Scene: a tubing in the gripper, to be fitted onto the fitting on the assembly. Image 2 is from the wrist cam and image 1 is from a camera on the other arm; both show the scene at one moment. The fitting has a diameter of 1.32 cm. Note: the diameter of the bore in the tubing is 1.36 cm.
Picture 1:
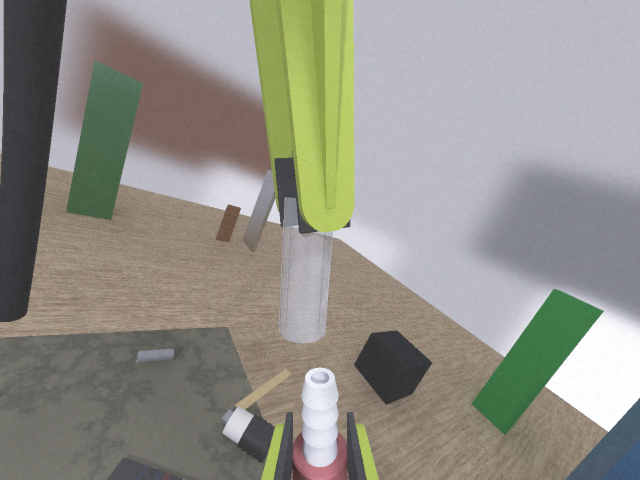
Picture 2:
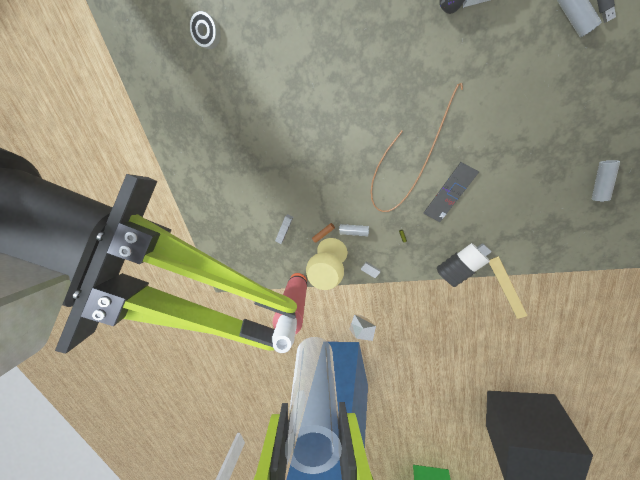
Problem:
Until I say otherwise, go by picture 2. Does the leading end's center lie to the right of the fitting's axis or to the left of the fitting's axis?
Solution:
Right

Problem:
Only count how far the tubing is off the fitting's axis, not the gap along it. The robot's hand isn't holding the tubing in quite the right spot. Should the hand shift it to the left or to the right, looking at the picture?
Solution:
It should shift it to the left.

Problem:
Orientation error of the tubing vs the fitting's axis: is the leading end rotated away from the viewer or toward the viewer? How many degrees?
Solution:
4 degrees toward

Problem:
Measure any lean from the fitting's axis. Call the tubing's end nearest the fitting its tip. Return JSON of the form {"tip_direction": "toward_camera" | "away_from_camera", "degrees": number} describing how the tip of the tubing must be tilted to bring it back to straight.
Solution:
{"tip_direction": "away_from_camera", "degrees": 4}

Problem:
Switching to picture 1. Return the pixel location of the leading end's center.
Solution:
(302, 330)

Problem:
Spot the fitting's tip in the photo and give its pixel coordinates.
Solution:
(320, 377)

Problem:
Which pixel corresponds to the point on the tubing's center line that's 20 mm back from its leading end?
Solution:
(305, 284)

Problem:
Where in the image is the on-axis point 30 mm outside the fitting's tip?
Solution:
(320, 296)

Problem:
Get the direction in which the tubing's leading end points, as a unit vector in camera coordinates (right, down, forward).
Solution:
[-0.07, 0.99, 0.15]

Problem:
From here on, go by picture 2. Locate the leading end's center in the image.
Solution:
(314, 352)

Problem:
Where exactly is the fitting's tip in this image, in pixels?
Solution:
(281, 344)

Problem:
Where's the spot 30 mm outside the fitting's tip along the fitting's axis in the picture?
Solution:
(273, 377)

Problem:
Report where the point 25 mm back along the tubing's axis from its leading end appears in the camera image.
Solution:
(314, 386)

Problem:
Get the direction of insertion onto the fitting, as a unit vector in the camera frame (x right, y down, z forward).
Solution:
[-0.02, -0.10, 1.00]

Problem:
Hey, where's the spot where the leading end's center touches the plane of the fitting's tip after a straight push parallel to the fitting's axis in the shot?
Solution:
(314, 345)

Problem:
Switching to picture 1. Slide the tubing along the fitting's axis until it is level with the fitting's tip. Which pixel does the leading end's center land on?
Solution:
(302, 348)

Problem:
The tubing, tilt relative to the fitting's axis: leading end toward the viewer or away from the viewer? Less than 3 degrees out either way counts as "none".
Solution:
none
